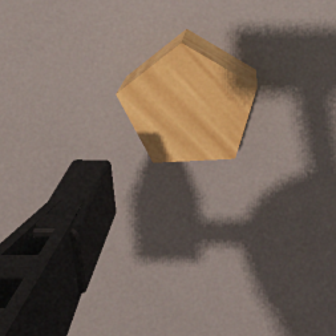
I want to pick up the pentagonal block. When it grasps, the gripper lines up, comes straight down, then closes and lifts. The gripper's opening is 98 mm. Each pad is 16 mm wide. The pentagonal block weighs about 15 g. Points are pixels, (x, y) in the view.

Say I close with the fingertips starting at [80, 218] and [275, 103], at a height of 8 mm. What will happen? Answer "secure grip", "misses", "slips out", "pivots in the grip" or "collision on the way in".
slips out
